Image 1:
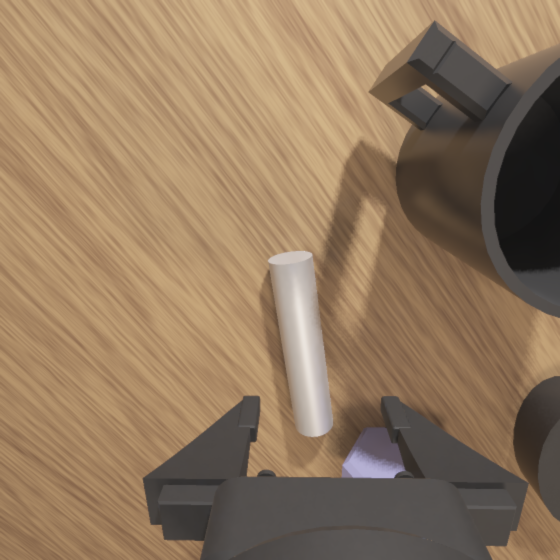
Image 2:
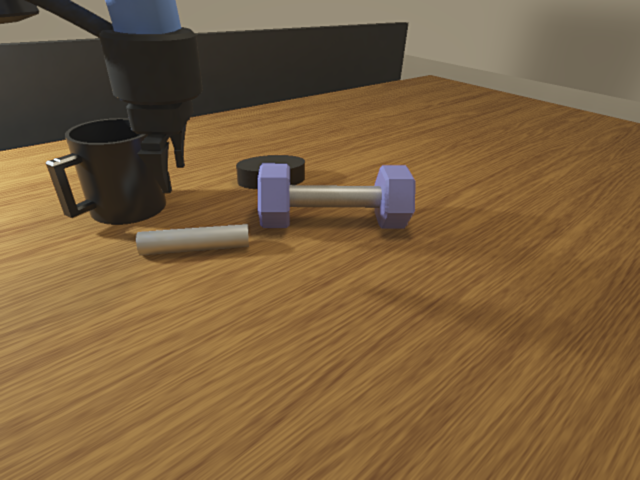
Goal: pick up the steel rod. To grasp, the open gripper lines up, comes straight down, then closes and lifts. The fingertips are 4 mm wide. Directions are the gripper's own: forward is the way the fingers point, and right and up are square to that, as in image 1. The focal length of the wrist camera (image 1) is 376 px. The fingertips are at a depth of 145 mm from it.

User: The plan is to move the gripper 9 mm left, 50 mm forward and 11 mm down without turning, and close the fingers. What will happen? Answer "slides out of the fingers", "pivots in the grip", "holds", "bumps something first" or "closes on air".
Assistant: closes on air
